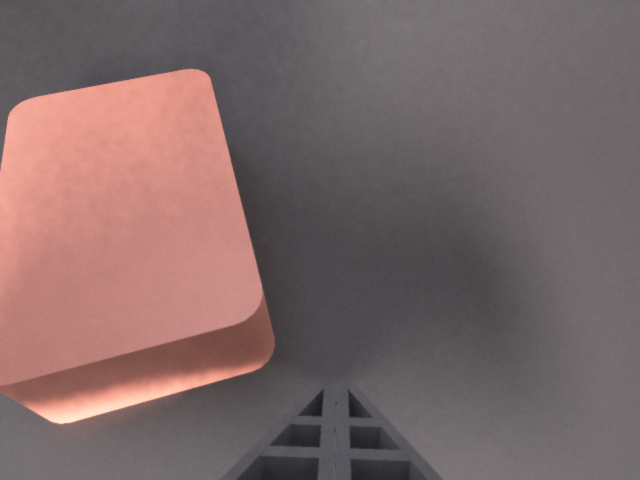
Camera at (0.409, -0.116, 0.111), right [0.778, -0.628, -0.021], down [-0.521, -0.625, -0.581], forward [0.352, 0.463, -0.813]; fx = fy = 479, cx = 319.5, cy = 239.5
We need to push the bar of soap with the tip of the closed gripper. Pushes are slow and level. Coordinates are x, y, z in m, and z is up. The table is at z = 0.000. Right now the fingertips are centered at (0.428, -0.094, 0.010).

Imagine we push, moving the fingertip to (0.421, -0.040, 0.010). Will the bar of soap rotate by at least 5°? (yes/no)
no
